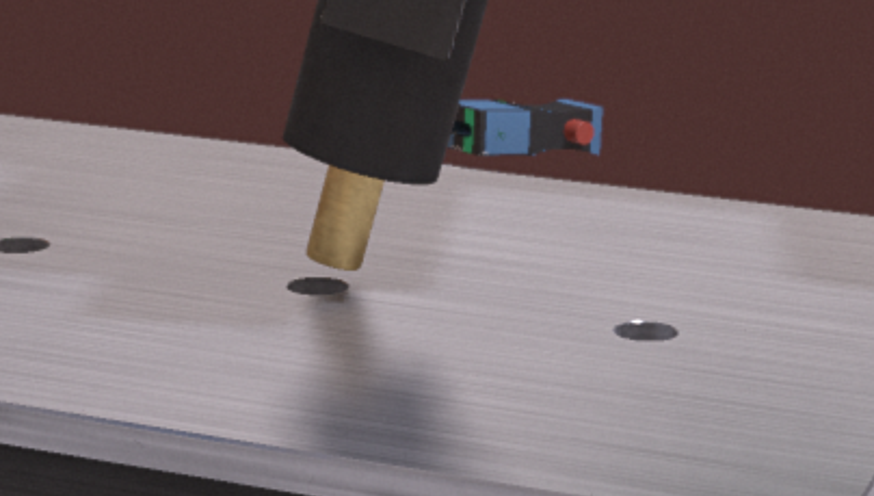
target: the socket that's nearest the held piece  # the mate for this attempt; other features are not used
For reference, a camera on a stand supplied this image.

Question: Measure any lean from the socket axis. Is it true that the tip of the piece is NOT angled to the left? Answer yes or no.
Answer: no
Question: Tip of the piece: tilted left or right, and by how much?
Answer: Left by 15°
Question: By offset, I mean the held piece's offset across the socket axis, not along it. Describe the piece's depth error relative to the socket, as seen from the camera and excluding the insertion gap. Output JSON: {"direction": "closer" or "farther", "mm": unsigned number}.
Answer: {"direction": "farther", "mm": 2.4}
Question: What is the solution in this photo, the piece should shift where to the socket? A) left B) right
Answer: A
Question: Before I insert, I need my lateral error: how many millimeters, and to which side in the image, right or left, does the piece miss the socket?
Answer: 2.0 mm, right
